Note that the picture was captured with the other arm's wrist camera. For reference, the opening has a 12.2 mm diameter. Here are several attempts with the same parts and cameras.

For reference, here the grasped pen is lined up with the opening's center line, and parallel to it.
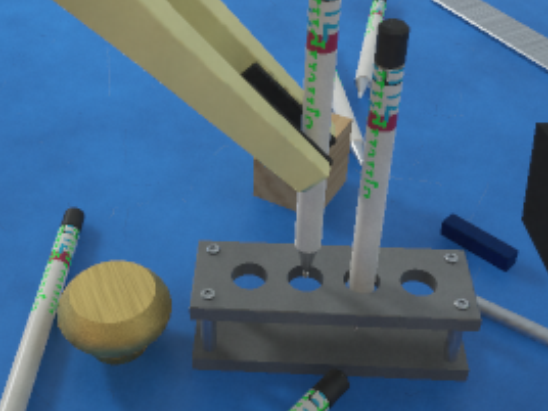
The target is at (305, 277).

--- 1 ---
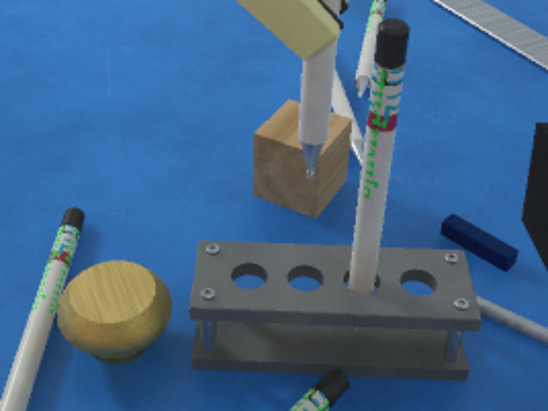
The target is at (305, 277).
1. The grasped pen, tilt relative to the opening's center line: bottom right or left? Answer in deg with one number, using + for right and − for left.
0
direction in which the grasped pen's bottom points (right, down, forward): [-0.01, 0.82, 0.58]
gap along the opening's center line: 48.0 mm

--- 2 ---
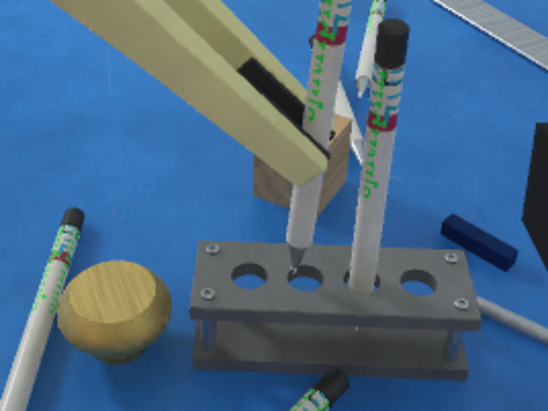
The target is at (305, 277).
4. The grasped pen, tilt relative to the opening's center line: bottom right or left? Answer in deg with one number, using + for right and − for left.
-4
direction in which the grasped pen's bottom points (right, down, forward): [-0.07, 0.82, 0.57]
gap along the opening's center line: 1.9 mm
